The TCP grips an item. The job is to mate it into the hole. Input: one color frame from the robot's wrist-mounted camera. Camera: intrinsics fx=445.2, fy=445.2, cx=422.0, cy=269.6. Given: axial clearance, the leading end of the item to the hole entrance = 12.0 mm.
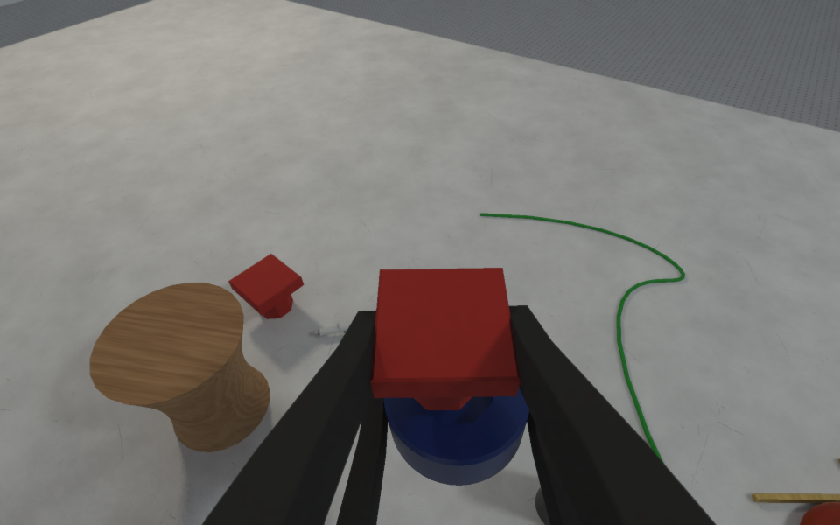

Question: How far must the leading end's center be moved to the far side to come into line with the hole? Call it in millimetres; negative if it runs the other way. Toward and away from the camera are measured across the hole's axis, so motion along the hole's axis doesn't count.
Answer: -0.4
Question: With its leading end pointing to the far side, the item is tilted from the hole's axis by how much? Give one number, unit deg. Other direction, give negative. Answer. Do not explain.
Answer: 1
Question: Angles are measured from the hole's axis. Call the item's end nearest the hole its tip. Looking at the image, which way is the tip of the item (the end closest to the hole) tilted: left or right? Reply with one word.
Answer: left
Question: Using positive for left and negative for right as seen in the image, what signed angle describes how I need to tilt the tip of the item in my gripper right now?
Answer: -2°
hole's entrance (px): (454, 388)
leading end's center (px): (442, 374)
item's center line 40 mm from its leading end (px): (442, 320)
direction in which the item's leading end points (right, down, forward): [0.02, 0.66, 0.75]
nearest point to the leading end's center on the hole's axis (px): (454, 374)
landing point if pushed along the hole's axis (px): (442, 387)
